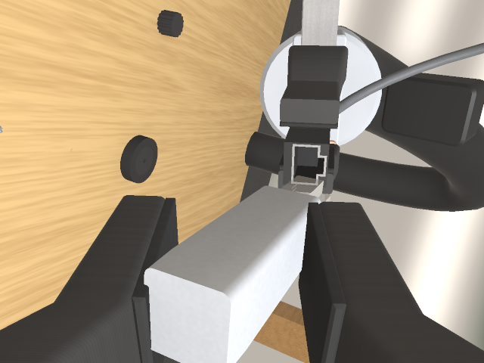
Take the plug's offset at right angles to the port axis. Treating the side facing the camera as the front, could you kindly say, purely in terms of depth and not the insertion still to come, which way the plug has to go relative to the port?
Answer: Toward the back
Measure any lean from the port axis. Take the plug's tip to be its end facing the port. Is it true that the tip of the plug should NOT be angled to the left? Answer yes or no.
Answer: no
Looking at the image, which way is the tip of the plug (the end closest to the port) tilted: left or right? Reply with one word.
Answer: right
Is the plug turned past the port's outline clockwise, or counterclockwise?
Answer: clockwise
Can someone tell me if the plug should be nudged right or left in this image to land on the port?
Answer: It should be nudged left.
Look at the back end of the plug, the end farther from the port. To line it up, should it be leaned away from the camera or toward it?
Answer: Away
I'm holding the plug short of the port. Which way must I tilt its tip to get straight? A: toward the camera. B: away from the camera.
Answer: A
